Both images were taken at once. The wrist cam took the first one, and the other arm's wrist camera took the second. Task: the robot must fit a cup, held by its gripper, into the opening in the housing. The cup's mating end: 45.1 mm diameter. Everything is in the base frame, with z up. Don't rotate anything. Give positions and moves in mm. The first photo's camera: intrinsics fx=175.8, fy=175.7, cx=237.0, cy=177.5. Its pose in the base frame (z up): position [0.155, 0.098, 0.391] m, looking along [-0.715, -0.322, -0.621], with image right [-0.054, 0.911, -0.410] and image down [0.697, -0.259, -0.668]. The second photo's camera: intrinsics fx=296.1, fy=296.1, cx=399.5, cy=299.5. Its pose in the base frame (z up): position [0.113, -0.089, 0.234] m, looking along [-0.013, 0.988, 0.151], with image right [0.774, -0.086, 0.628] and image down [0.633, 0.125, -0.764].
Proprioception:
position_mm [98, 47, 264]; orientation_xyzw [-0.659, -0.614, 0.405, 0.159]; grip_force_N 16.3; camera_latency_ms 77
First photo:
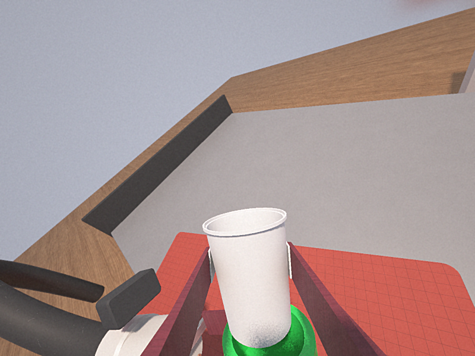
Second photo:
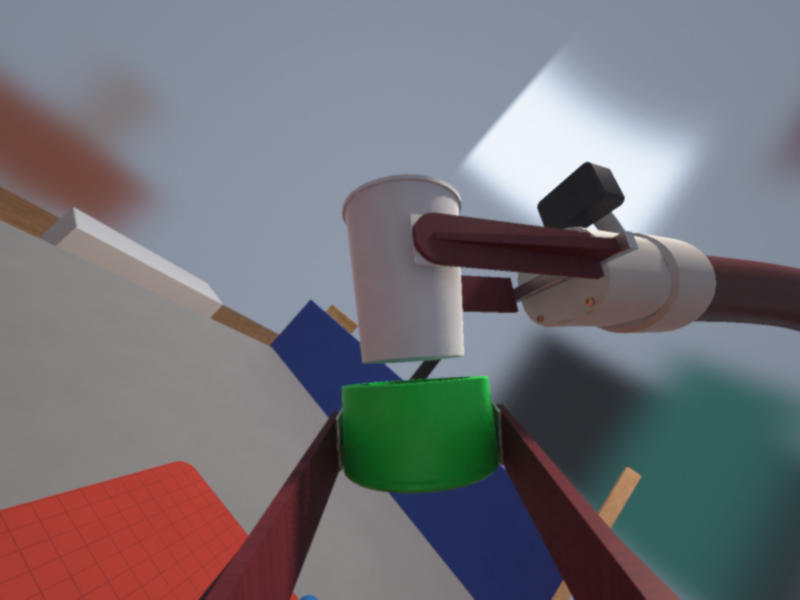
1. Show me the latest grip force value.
16.3 N

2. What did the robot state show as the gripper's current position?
[98, 47, 264]
